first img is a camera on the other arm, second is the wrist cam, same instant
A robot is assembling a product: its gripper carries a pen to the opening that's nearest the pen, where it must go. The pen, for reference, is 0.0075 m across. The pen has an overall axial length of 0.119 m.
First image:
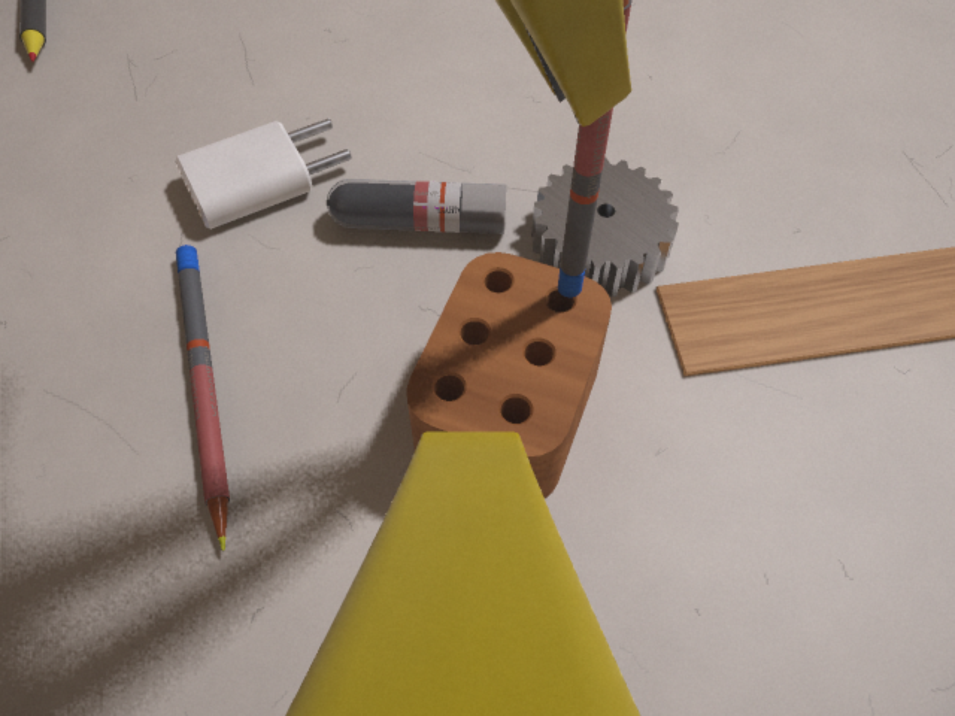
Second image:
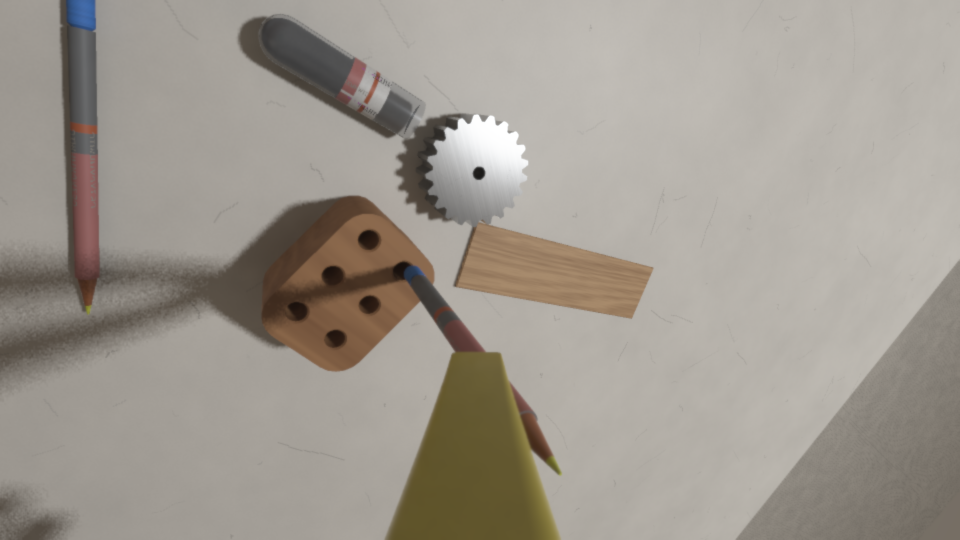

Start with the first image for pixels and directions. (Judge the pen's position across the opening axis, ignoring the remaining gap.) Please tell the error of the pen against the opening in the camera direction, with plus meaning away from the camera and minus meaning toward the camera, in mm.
+2.0 mm
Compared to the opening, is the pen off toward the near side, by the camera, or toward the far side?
Toward the far side, 2.0 mm.
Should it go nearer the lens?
Yes
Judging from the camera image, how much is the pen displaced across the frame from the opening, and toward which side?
2.3 mm toward the right
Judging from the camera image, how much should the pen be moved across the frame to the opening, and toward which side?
2.3 mm toward the left
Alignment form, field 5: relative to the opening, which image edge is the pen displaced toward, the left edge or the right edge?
Right edge
